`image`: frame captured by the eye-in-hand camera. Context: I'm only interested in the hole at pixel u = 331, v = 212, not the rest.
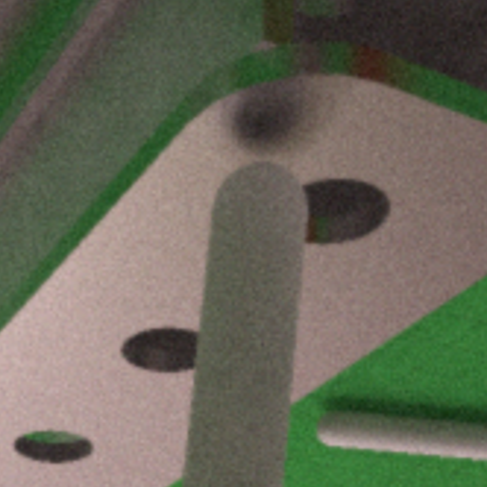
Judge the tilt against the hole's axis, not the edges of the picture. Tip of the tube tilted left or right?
Right

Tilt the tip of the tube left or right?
Left

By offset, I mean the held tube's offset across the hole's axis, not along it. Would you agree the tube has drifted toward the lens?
Yes

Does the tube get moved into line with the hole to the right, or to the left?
right

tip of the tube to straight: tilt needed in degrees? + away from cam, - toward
-6.2°

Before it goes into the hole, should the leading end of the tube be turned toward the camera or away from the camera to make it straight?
toward

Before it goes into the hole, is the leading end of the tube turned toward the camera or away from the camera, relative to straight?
away
